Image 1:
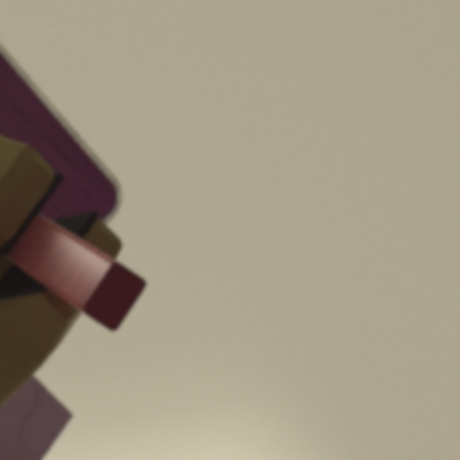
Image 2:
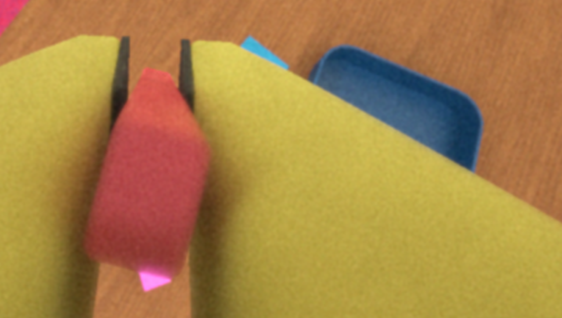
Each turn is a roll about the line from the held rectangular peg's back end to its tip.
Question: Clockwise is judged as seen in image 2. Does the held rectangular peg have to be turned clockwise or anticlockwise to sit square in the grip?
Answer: Anticlockwise
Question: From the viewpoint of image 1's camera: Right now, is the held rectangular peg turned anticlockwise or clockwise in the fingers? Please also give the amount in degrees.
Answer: Anticlockwise, 12°
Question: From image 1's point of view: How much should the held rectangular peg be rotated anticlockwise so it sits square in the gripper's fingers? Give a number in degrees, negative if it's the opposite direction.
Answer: -12
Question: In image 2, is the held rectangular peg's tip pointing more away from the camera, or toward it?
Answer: Away
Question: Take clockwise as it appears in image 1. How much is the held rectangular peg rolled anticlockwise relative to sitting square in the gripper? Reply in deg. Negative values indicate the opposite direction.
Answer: 12
